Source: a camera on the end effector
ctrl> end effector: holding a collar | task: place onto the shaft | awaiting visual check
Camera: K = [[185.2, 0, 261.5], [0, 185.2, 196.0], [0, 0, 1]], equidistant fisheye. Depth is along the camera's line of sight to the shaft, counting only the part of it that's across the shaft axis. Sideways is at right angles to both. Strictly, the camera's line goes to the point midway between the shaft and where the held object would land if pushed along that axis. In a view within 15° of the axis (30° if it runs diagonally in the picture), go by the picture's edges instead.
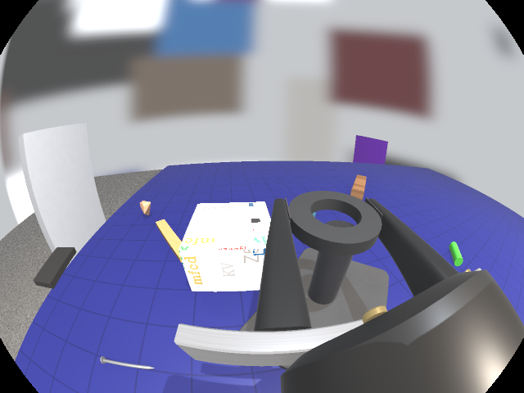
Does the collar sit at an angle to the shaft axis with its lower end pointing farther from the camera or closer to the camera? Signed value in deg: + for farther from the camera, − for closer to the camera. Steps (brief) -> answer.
Lower end at (333, 223)
10 mm back along its center line: (337, 206)
If it were straight, that would be at (337, 205)
The difference has a component of 0.6 px closer to the camera
At about 0.79 px/mm, that's 0.6 / 0.79 = 0.8 mm
Its top leans asin(0.8 / 10) = 5° that way, so its lower end points farther from the camera
=> 5
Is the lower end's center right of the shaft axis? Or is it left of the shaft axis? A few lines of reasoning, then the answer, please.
Lower end at (333, 223), shaft at (342, 229)
Gap along the axis ≈ 3.3 mm
Pushed straight on, it lands at (332, 228)
Its miss has a component of 9.9 px left
Scale that way ≈ 1.82 px/mm
Offset = 9.9 / 1.82 = 5.4 mm
=> Left
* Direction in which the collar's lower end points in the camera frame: [0.00, 0.89, 0.45]
